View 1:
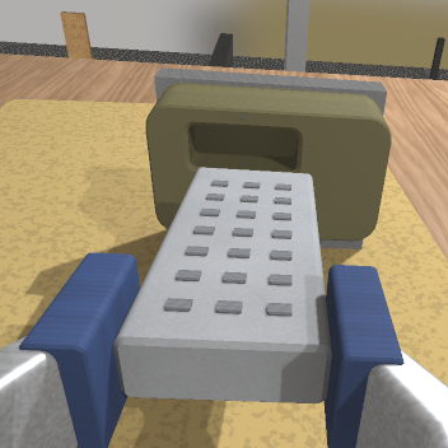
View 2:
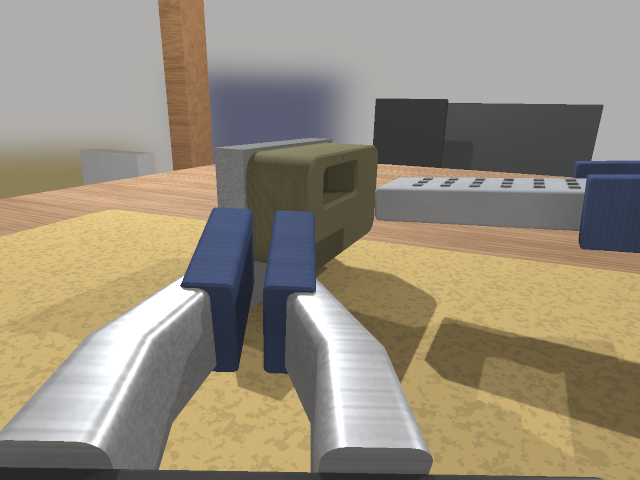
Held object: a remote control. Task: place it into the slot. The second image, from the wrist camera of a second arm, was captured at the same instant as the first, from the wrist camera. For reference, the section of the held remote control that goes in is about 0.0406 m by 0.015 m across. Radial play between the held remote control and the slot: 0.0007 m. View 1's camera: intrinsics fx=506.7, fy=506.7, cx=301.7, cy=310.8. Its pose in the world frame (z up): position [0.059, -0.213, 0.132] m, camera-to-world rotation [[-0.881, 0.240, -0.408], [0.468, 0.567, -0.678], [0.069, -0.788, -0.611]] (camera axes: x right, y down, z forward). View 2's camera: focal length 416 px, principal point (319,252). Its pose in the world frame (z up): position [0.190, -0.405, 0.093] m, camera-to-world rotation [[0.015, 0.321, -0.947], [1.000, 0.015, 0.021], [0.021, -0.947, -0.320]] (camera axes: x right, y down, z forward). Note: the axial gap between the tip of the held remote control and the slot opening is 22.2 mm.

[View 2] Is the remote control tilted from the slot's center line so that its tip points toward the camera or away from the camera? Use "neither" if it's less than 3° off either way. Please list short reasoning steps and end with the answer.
If it were straight, the remote control would be seen about 75° from end-on
It's seen about 73° from end-on
Its rear end leans 75 - 73 = 2° toward the camera, so its tip points away from the camera
Answer: neither

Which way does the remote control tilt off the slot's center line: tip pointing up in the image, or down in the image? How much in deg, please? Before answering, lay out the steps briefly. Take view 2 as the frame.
Tip at (387,197)
50 mm back along its center line: (498,200)
If it were straight, that would be at (497,208)
The difference has a component of 8.6 px up in the image
At about 2.31 px/mm, that's 8.6 / 2.31 = 3.7 mm
Its rear end leans asin(3.7 / 50) = 4° that way, so its tip points down in the image
Answer: 4° down

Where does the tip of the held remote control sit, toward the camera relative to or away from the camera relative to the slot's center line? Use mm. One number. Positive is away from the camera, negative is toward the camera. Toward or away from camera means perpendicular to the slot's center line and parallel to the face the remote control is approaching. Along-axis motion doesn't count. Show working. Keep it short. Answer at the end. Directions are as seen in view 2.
View 2: tip at (387,197), slot at (342,182)
View 1: tip at (254,190), slot at (243,150)
Let g be the gap along the axis, d the offset away from view 2's camera, and s the offset downward in view 2
s ≈ 4.8 mm
In view 2 it looks 22.9 mm out along the axis: 0.93 g + 0.37 d = 22.9
In view 1 it looks 6.2 mm across the axis (right is positive): 1.0 d - 0.03 s = 6.2
Solving: g = 22.1 mm, d = 6.3 mm
Answer: 6.3

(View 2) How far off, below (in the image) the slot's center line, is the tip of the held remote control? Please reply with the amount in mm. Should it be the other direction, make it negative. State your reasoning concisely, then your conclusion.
Tip at (387,197), slot at (342,182)
Gap along the axis ≈ 22.2 mm
Pushed straight in, it lands at (345,192)
Its miss has a component of 9.7 px down in the image
Scale that way ≈ 2.01 px/mm
Offset = 9.7 / 2.01 = 4.8 mm
Answer: 4.8

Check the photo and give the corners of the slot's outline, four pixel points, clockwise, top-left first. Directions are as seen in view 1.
(186,125), (299,132), (296,173), (189,168)

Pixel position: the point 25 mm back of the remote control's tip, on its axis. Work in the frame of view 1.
(250,217)

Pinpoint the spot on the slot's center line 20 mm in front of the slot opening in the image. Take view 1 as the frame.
(240,171)

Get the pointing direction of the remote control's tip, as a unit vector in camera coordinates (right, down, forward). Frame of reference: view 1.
[-0.02, -0.55, 0.84]

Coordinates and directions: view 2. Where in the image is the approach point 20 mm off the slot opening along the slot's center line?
(381,186)

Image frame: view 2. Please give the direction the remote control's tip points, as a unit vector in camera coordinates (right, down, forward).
[-0.90, -0.08, 0.44]

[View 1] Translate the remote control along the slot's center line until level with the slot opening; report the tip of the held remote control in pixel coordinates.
(257,166)
